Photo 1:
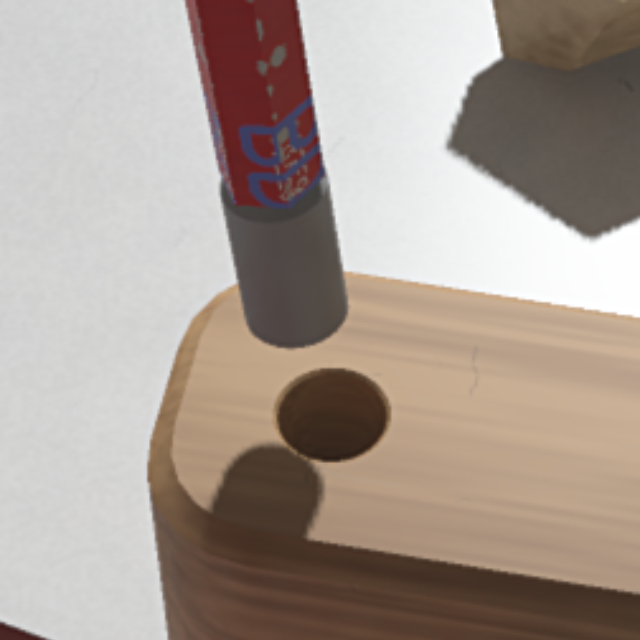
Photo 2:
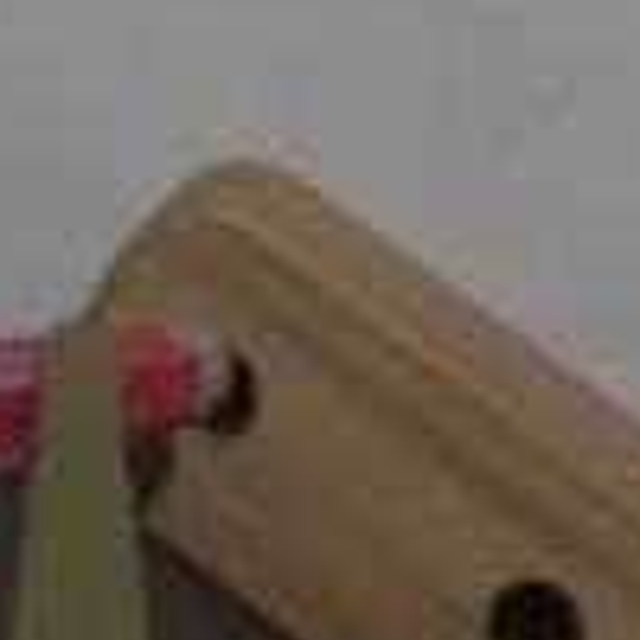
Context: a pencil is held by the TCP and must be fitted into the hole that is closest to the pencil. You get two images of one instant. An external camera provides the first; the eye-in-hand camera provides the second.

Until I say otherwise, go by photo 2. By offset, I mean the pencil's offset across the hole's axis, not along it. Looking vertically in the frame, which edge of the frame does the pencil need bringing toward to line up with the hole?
The bottom edge
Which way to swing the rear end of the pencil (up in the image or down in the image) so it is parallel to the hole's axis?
down
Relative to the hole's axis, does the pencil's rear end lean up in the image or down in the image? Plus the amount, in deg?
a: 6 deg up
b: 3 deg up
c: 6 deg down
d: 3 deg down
a
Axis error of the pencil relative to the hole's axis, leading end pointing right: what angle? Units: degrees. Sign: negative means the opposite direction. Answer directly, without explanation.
3
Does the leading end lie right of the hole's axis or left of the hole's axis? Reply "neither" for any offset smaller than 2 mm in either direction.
neither
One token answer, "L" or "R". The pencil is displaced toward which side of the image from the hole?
L
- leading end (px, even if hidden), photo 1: (298, 319)
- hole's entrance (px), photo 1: (332, 414)
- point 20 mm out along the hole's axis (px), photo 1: (325, 234)
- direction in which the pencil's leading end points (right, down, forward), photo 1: [0.09, 0.60, 0.79]
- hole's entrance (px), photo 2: (208, 397)
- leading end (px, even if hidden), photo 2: (186, 373)
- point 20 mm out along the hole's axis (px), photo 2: (189, 439)
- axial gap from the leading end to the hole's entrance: 8 mm
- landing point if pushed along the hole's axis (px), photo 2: (194, 359)
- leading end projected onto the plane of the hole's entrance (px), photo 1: (302, 389)
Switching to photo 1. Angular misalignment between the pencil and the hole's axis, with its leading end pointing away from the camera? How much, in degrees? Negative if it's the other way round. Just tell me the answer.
-5
